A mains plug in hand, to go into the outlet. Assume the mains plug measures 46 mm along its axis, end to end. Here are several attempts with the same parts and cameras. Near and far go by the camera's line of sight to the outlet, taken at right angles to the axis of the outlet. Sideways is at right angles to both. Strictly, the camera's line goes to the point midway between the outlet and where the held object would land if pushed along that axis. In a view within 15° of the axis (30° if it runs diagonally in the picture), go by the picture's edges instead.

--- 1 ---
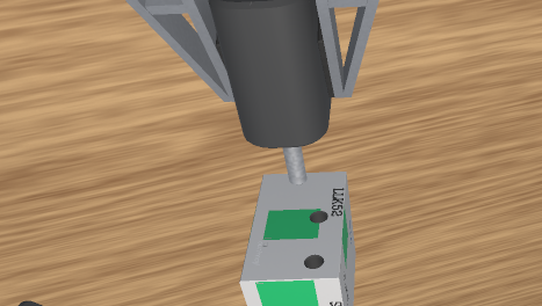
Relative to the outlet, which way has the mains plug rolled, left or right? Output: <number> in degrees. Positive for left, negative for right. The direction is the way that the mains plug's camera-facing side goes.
0
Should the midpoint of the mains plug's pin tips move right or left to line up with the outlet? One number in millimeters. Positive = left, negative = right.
0.0
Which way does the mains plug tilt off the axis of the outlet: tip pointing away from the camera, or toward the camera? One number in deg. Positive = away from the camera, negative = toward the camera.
0
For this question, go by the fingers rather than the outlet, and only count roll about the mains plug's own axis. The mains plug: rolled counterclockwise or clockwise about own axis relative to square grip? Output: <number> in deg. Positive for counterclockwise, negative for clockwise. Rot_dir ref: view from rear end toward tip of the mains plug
0

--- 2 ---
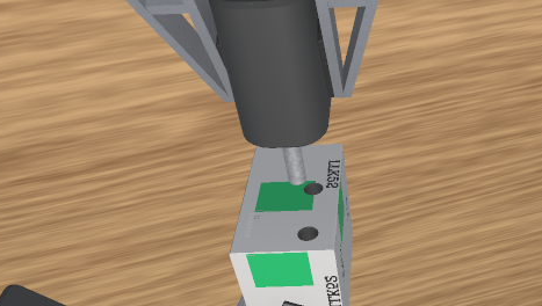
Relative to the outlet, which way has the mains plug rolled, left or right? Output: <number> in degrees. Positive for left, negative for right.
0
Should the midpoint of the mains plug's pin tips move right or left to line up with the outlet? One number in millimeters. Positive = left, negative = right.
0.0
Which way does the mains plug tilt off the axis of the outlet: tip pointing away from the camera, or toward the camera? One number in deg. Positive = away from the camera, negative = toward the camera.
0
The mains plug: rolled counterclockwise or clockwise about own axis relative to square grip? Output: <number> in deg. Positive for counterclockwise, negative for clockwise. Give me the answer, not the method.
0

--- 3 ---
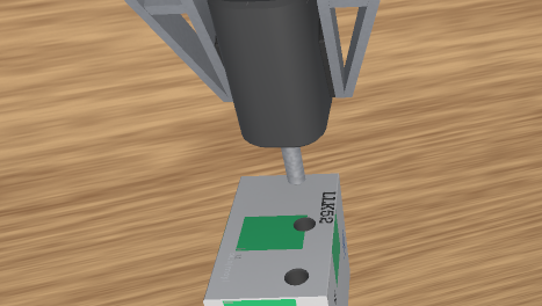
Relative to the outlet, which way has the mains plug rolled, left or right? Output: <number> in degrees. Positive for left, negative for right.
3
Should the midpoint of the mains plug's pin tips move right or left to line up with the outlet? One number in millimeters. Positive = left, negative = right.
4.2
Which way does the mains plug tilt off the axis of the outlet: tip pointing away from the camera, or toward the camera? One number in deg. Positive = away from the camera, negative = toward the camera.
3
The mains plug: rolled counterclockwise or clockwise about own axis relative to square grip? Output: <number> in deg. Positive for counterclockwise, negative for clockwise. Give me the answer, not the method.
-3

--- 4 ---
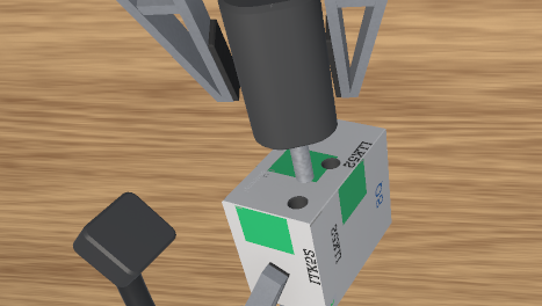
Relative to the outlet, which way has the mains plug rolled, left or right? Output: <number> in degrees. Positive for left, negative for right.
-40
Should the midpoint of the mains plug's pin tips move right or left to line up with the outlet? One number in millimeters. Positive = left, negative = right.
-3.2
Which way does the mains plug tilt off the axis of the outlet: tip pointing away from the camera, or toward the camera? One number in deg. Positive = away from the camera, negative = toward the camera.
3
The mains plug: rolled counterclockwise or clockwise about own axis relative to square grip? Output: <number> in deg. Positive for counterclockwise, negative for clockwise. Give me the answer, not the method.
16

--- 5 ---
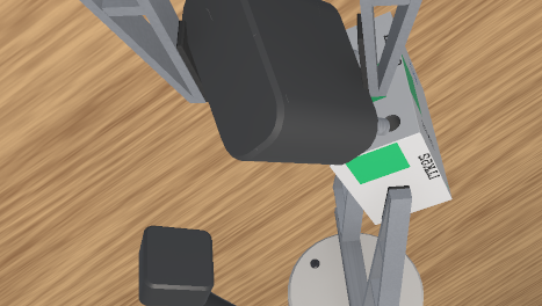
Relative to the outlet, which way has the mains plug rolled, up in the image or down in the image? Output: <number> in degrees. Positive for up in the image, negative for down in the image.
0
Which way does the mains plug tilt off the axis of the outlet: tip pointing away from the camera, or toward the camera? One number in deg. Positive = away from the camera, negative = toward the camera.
18
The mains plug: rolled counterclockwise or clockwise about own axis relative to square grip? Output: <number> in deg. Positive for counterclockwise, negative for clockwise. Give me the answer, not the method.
22

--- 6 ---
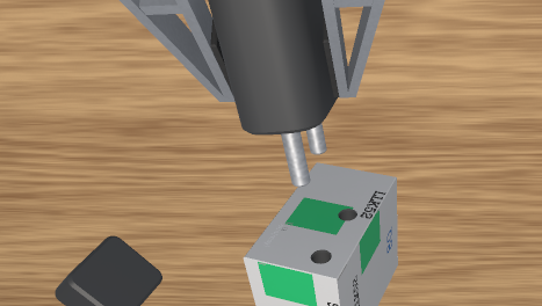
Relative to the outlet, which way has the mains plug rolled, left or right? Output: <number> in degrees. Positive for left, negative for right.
-13
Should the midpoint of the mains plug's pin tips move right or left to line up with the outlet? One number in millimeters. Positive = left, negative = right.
-4.1
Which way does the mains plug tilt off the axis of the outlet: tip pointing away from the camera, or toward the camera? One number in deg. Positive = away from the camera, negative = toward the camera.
-11
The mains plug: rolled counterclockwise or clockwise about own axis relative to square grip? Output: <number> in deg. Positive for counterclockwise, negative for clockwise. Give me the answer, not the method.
-7

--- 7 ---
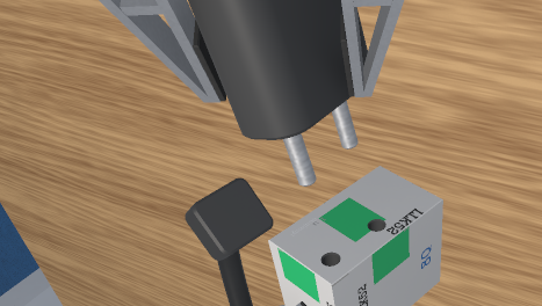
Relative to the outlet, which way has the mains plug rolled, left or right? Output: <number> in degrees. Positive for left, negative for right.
-14
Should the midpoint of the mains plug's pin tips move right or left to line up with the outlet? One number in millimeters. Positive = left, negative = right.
-3.8
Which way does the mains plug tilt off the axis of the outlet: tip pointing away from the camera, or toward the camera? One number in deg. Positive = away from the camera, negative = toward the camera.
-12
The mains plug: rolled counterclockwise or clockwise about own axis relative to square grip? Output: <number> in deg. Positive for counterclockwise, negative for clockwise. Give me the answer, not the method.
-31

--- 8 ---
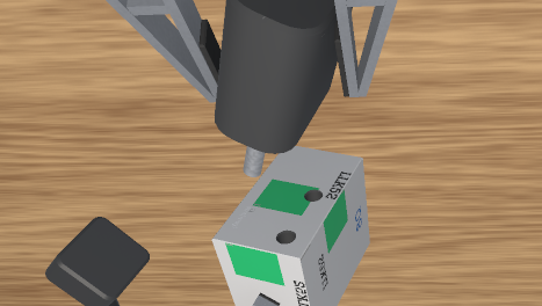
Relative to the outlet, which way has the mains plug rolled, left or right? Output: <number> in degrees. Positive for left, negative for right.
-5
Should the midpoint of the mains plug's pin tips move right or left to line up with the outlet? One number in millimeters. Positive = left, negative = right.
-5.2
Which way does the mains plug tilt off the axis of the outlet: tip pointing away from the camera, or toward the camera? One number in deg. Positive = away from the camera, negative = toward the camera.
11
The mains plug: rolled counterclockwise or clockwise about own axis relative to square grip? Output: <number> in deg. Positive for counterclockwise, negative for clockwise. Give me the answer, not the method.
-16
